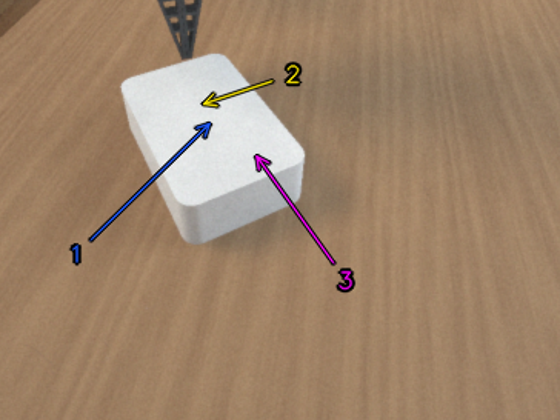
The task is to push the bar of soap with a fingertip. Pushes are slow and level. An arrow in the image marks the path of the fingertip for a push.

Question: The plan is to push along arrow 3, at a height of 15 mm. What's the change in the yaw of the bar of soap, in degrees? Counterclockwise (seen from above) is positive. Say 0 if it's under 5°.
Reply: 6
